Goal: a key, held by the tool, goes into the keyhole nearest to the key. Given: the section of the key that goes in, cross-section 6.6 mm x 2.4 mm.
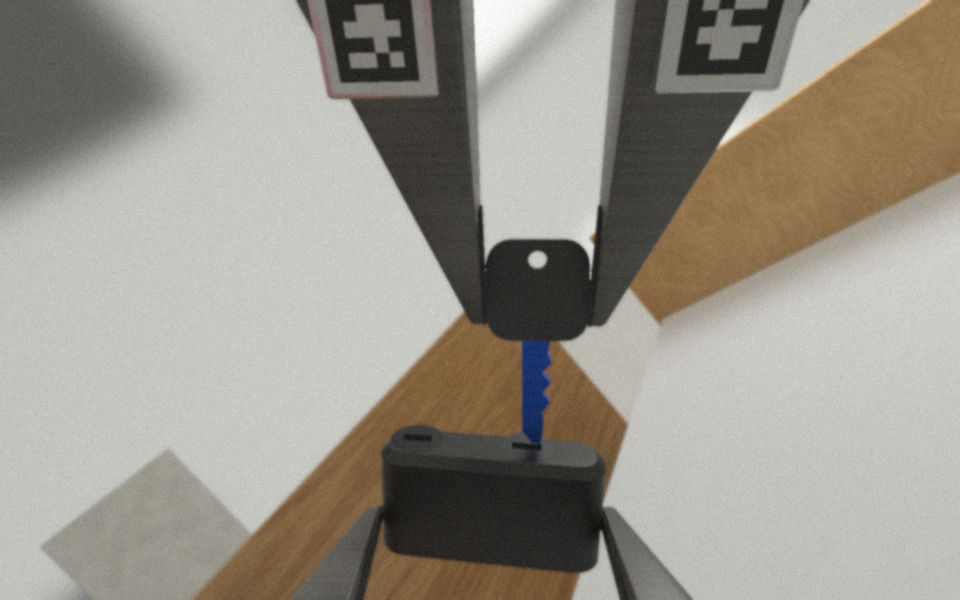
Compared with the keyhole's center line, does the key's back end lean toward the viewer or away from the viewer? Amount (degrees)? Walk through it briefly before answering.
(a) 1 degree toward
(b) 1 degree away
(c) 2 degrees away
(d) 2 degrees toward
If it were straight, the key would be seen about 60° from end-on
It's seen about 62° from end-on
Its back end leans 62 - 60 = 2° away from the viewer, so its tip points toward the viewer
=> c

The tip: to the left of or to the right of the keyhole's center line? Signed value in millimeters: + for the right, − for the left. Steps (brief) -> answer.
Tip at (536, 440), keyhole at (526, 446)
Gap along the axis ≈ 1.7 mm
Pushed straight in, it lands at (535, 447)
Its miss has a component of 9.2 px to the right
Scale that way ≈ 4.28 px/mm
Offset = 9.2 / 4.28 = 2.1 mm
=> +2.1

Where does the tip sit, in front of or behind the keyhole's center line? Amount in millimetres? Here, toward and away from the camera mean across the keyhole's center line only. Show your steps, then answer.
Tip at (536, 440), keyhole at (526, 446)
Gap along the axis ≈ 1.7 mm
Pushed straight in, it lands at (535, 447)
Its miss has a component of 0.2 px toward the viewer
Scale that way ≈ 2.26 px/mm
Offset = 0.2 / 2.26 = 0.1 mm
=> in front, 0.1 mm

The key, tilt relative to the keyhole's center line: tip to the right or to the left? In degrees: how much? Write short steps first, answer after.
Tip at (536, 440)
30 mm back along its center line: (537, 316)
If it were straight, that would be at (541, 317)
The difference has a component of 4.6 px to the left
At about 4.54 px/mm, that's 4.6 / 4.54 = 1.0 mm
Its back end leans asin(1.0 / 30) = 2° that way, so its tip points to the right
=> right, 2 degrees

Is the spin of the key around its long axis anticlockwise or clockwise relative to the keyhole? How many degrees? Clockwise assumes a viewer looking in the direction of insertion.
anticlockwise, 2 degrees
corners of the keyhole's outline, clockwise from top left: (512, 442), (541, 444), (541, 450), (511, 448)
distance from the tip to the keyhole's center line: 2.1 mm
